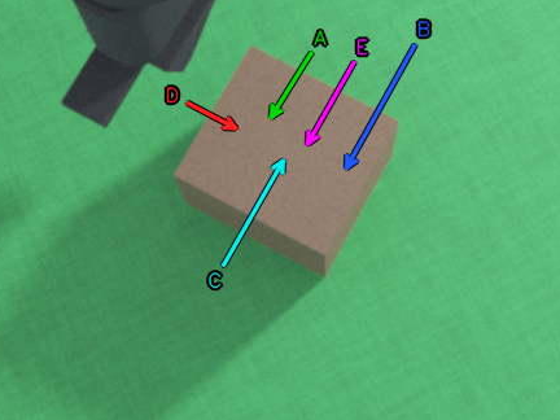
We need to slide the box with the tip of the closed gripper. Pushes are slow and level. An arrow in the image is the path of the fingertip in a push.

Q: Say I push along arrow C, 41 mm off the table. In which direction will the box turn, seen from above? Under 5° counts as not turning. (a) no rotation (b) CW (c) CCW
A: a
